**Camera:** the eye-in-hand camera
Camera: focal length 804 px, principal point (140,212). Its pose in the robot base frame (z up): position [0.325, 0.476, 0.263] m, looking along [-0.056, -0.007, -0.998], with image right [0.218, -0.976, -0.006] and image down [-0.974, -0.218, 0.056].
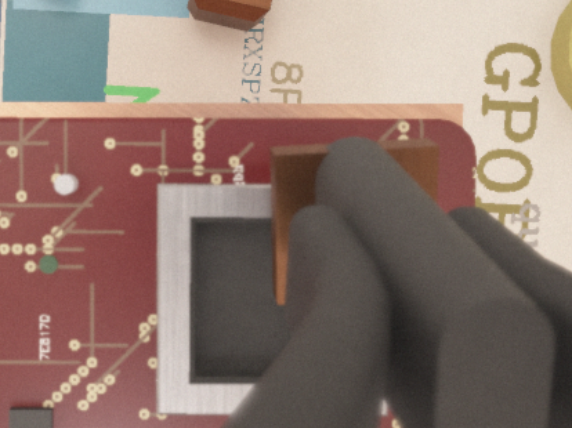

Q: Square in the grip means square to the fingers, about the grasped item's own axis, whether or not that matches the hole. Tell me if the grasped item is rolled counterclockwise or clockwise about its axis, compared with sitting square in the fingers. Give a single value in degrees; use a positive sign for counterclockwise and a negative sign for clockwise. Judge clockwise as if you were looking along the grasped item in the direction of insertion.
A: 4
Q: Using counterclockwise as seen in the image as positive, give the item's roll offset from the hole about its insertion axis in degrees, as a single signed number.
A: 4
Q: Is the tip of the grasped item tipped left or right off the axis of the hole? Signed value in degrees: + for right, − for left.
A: 1
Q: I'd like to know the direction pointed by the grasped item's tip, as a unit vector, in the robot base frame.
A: [0.24, 0.03, -0.97]
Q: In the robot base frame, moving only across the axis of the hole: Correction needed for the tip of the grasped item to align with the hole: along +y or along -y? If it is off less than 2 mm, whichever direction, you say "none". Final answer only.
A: +y
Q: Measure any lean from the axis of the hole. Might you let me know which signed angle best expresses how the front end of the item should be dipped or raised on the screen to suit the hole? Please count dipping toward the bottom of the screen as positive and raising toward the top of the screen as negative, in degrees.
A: +14°
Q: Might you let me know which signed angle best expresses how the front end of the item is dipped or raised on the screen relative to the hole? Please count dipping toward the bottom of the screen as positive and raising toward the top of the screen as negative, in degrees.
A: -14°
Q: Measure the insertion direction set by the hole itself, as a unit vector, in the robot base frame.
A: [0.00, 0.00, -1.00]
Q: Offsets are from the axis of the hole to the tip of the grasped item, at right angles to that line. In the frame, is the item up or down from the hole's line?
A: It's up from the line in the frame.
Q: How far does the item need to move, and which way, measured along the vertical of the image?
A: 15.6 mm toward the bottom
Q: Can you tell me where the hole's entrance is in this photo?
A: (273,301)
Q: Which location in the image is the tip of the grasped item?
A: (342,209)
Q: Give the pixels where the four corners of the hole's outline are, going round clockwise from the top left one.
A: (196,222), (354,223), (351,379), (194,378)
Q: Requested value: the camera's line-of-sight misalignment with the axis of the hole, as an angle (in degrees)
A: 13
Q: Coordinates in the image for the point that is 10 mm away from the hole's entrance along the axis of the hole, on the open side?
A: (284,312)
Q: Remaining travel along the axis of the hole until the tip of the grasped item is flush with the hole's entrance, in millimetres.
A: Hard to tell from nearly end-on: probably 1 to 15 mm. A side view would settle it.
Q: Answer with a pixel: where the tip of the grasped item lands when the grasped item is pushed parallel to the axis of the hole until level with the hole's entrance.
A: (336,208)
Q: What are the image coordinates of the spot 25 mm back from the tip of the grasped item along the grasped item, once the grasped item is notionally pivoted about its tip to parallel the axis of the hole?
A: (389,220)
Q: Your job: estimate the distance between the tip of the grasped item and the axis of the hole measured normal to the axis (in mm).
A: 18.7
